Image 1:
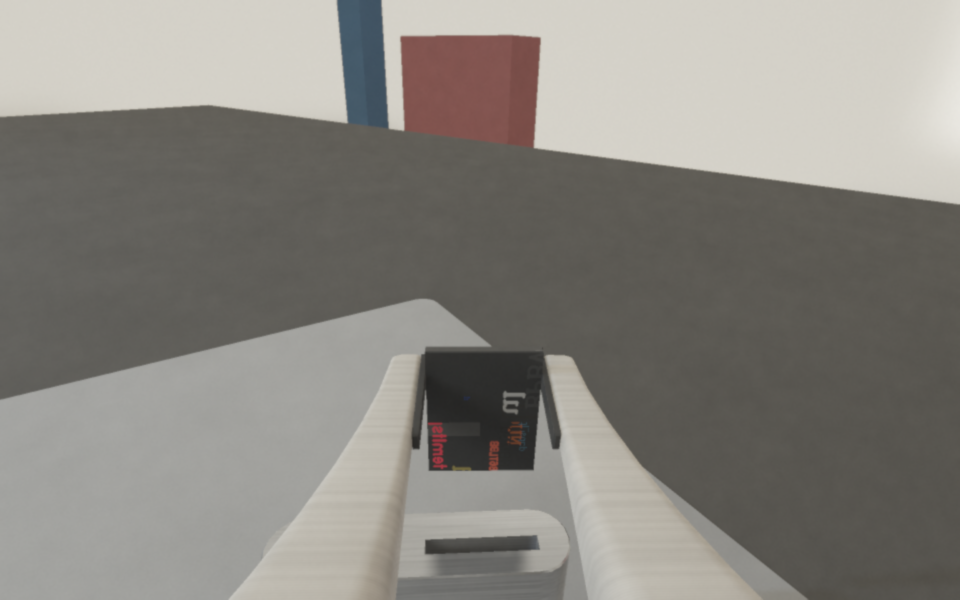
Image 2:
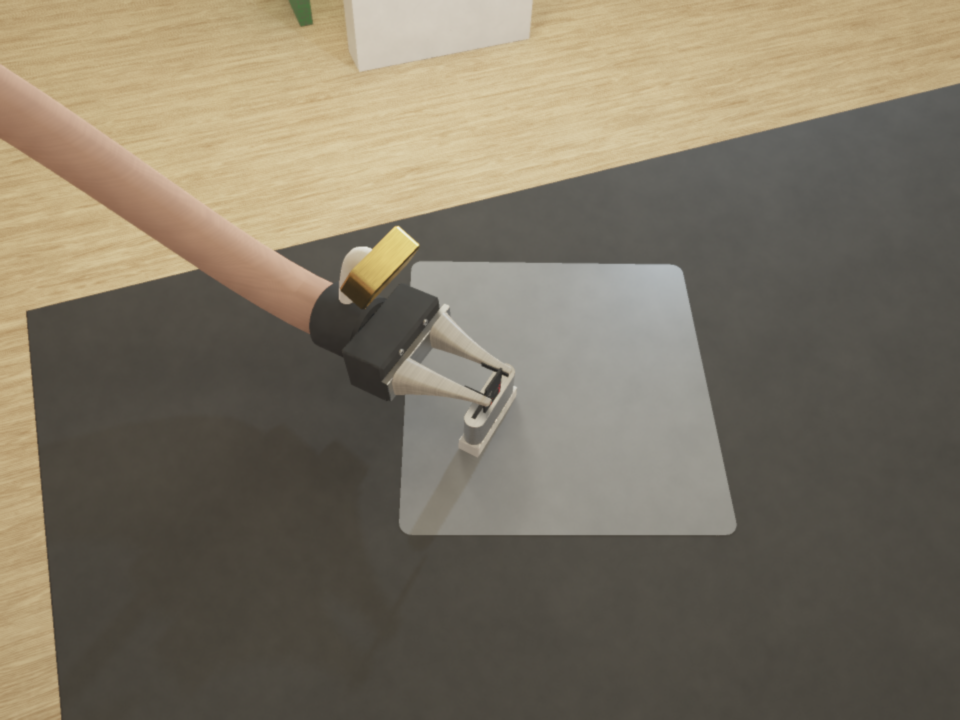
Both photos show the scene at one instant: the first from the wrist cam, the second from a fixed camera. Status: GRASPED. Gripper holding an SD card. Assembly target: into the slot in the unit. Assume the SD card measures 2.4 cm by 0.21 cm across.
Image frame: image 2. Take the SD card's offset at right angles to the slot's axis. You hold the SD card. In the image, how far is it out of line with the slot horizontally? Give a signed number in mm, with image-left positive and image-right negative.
-8.4 mm

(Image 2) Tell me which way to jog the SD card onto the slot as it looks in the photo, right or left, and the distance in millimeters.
Left, 8.4 millimeters

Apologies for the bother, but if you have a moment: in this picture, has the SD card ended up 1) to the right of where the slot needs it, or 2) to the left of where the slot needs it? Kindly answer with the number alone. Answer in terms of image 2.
1

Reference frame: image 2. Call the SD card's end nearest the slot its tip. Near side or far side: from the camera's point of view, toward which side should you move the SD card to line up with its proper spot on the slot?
Far side

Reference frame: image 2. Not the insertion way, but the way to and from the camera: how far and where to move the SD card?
3.9 mm farther from the camera

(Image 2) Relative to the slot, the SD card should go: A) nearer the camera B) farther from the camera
B

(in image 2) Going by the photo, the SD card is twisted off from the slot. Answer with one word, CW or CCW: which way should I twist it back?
CCW

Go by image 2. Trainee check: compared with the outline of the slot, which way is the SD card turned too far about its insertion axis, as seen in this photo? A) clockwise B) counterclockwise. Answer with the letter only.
A

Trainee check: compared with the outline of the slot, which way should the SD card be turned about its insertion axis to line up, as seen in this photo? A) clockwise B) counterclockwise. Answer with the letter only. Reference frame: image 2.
B
